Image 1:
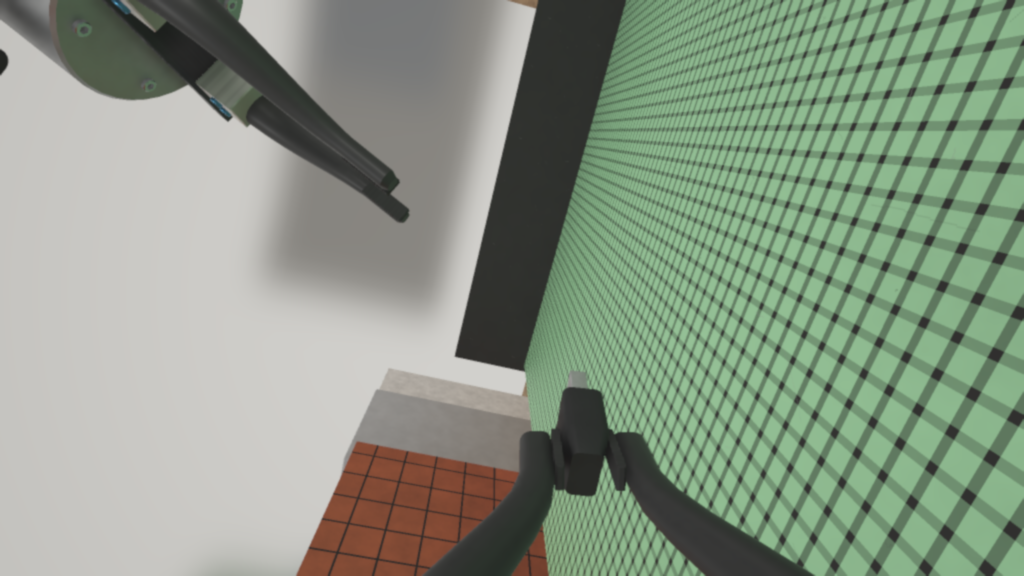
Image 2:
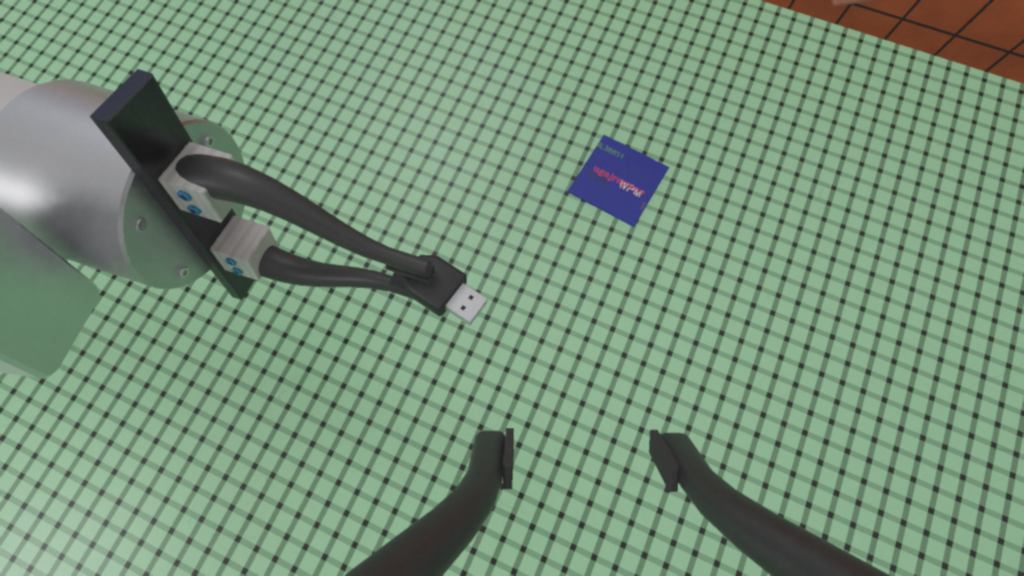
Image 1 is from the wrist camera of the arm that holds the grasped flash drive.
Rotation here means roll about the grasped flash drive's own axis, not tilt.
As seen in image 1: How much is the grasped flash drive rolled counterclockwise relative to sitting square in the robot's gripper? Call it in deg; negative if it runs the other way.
-6
